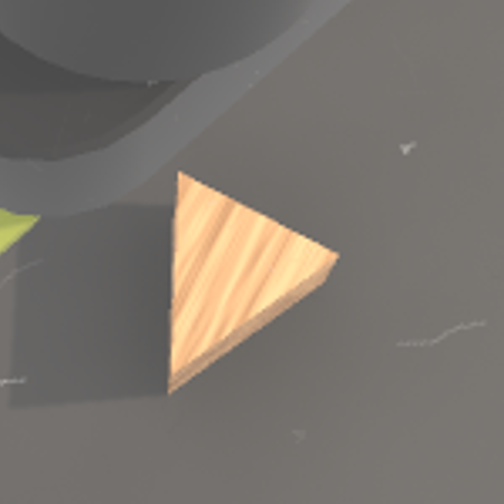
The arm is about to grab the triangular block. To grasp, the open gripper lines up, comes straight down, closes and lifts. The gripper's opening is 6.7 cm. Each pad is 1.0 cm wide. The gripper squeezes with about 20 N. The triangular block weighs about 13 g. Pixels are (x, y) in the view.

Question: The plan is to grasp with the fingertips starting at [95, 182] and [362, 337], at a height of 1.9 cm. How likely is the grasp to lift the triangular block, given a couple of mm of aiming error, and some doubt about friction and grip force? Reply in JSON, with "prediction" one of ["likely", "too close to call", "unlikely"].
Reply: {"prediction": "likely"}
